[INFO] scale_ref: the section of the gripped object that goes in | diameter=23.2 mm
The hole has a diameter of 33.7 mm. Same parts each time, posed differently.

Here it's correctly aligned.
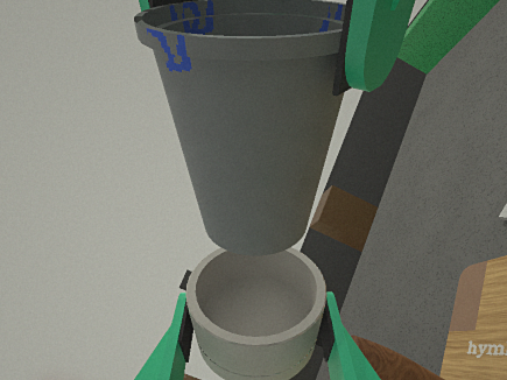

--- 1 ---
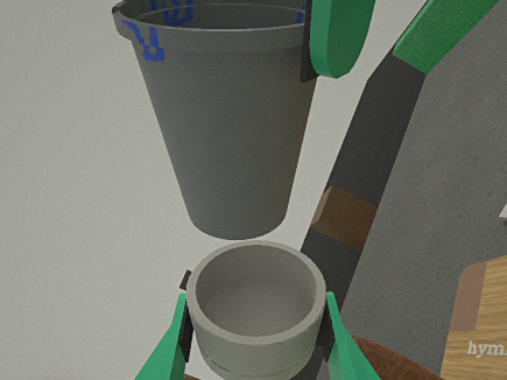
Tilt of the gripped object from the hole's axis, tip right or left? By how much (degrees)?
0.5° left

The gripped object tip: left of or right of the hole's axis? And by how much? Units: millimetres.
4 mm left

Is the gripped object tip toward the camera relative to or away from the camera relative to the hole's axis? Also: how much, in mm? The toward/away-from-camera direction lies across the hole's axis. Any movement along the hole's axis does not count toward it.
5 mm away

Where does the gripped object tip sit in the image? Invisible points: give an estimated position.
(237, 207)

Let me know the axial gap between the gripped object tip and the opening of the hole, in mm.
22

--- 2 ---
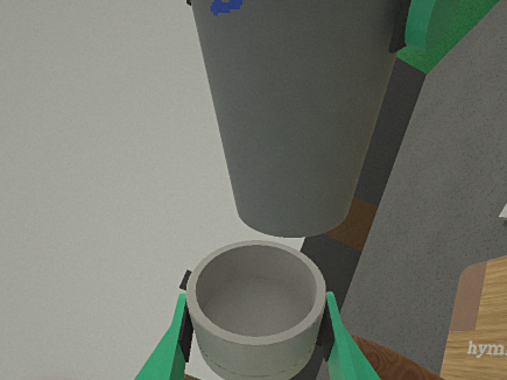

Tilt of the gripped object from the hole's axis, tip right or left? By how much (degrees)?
2.6° right

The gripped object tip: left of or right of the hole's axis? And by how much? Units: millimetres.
8 mm right

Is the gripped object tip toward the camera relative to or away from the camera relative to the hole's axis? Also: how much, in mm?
1 mm toward

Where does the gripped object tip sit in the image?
(291, 205)

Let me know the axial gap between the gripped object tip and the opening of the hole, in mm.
27

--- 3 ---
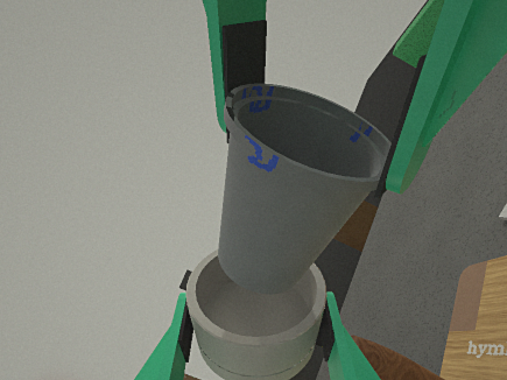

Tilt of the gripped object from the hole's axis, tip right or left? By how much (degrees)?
15.6° left

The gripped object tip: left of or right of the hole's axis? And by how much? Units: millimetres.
1 mm right

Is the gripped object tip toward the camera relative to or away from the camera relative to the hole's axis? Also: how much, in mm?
3 mm away

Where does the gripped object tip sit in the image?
(260, 259)

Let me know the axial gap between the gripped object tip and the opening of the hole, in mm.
7

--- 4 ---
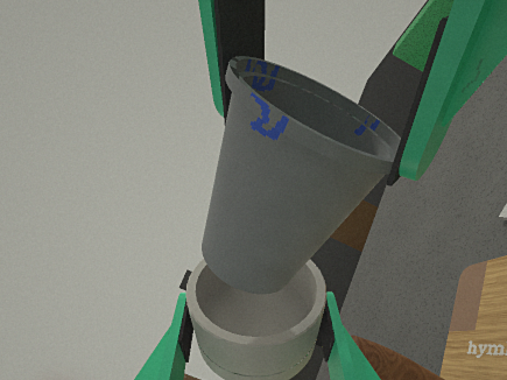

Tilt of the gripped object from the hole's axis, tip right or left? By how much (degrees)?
21.9° left

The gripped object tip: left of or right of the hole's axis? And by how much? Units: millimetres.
2 mm left

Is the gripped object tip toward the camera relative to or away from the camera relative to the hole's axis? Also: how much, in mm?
2 mm toward

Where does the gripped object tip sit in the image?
(248, 257)

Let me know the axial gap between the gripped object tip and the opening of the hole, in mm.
13

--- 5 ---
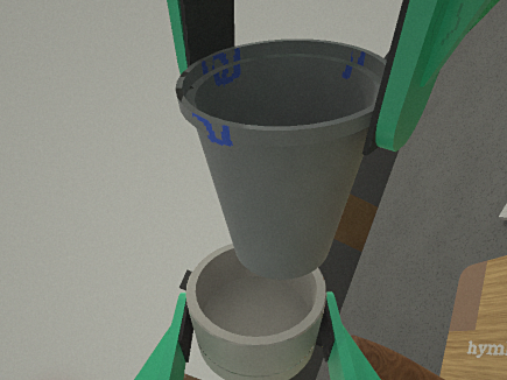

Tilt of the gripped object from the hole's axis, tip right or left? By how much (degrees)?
2.6° right

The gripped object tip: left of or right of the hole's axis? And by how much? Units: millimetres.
6 mm right

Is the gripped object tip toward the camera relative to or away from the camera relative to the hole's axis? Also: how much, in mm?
1 mm away

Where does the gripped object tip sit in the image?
(281, 242)

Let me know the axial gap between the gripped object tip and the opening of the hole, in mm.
15
